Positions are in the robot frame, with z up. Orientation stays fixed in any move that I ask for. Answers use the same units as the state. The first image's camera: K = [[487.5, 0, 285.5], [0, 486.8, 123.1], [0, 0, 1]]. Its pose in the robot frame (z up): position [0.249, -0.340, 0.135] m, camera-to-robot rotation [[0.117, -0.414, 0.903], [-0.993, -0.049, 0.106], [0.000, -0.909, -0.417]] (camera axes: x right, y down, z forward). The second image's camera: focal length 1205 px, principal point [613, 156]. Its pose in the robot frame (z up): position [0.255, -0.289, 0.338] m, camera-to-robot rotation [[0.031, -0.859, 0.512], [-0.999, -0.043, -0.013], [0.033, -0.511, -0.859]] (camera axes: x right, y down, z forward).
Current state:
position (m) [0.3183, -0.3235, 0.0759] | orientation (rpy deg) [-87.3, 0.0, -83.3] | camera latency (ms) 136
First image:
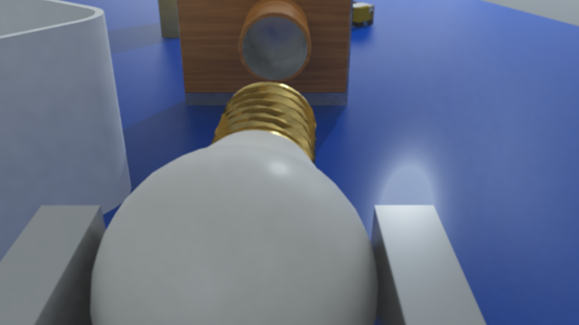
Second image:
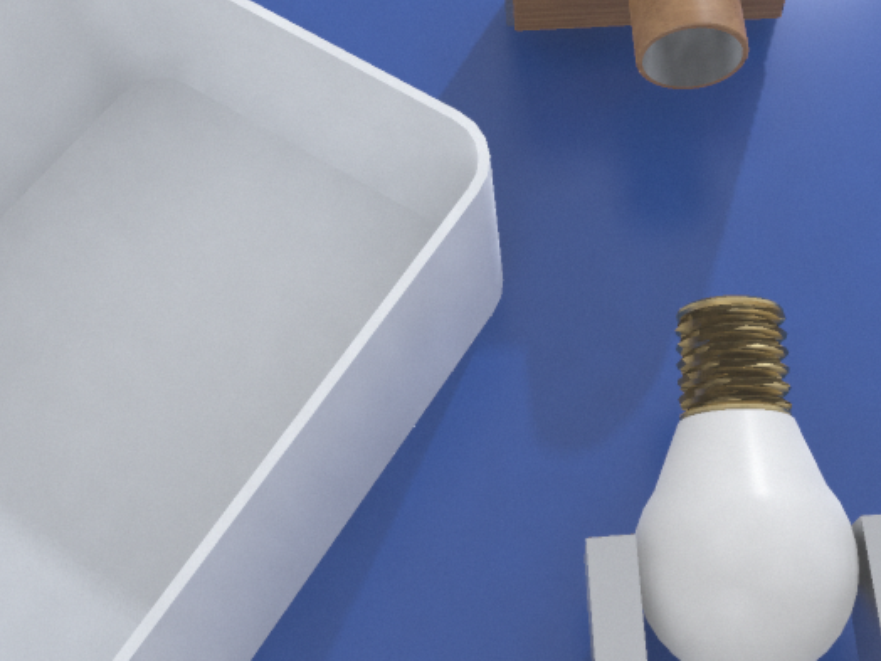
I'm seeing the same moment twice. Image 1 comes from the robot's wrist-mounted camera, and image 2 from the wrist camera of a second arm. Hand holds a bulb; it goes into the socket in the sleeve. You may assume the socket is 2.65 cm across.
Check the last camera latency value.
136 ms
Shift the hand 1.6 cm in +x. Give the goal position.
[0.3343, -0.3235, 0.0759]
